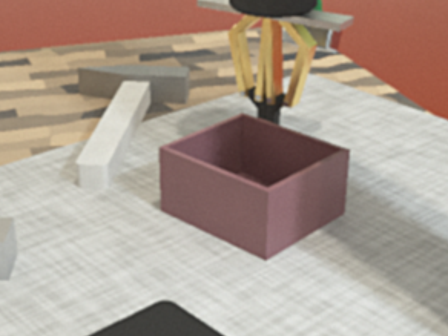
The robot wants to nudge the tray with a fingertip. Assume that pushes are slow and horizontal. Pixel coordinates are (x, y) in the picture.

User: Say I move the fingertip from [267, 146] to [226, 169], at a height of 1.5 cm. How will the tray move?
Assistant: It slides, and turns counterclockwise by about 20° (seen from above).
